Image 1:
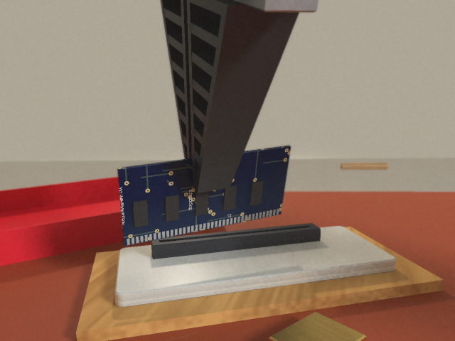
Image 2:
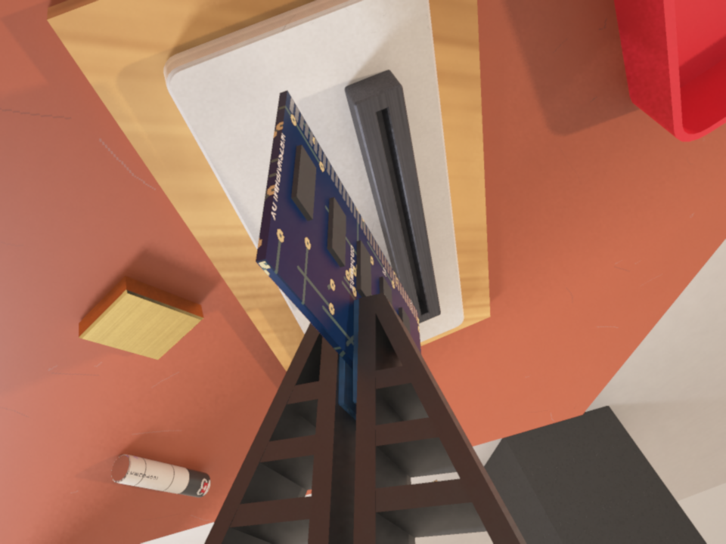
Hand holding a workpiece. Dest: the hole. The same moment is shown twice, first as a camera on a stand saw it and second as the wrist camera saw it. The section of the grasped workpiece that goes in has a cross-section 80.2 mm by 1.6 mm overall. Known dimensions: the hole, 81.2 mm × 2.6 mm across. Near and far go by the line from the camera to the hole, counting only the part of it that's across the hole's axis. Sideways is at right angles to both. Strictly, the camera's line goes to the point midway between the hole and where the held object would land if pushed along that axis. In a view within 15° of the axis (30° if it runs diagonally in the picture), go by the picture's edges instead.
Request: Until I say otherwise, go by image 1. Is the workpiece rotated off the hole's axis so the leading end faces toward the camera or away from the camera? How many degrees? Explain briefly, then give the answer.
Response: If it were straight, the workpiece would be seen about 72° from end-on
It's seen about 53° from end-on
Its tail end leans 72 - 53 = 19° toward the camera, so its leading end points away from the camera
=> Away, 19°
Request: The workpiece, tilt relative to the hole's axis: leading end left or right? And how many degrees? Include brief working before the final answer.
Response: Leading end at [207, 228]
10 mm back along its center line: [208, 211]
If it were straight, that would be at [207, 208]
The difference has a component of 1.6 px right
At about 2.1 px/mm, that's 1.6 / 2.1 = 0.8 mm
Its tail end leans asin(0.8 / 10) = 5° that way, so its leading end points left
=> Left, 5°
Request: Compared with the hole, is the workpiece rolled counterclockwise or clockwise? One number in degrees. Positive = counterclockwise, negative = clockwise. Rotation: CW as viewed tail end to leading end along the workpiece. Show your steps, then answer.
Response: Across its leading end, its midline runs from [127, 244] to [277, 214]
Matched to the hole, that would run from [126, 235] to [282, 221]
So it's rolled about 10° counterclockwise
=> 10
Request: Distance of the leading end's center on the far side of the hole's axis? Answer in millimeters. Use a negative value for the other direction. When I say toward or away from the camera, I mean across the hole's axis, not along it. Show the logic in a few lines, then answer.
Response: Image 1: leading end at [207, 228], hole at [237, 233]
Image 2: leading end at [364, 227], hole at [408, 234]
Let g be the gap along the axis, d the offset away from image 1's camera, and s the offset to the right in image 1
s ≈ -15.0 mm
In image 1 it looks 2.7 mm out along the axis: 0.95 g + 0.32 d + 0.01 s = 2.7
In image 2 it looks -8.0 mm across the axis (right is positive): 0.92 d - 0.4 s = -8.0
Solving: g = 8.1 mm, d = -15.2 mm
=> -15.2
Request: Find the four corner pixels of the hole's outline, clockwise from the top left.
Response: [161, 240], [307, 225], [309, 227], [161, 241]
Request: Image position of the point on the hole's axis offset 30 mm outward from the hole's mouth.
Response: [236, 177]
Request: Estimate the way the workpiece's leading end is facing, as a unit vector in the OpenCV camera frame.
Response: [-0.06, 0.87, 0.48]
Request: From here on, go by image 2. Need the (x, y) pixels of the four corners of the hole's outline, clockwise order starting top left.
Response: [377, 116], [388, 111], [428, 311], [421, 314]
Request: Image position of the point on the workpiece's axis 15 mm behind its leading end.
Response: [365, 279]
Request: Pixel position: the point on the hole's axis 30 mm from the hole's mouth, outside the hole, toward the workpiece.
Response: [456, 318]
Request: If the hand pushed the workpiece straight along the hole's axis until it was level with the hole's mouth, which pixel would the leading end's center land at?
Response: [353, 205]
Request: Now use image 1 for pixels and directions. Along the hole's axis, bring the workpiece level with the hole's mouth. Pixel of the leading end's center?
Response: [208, 244]
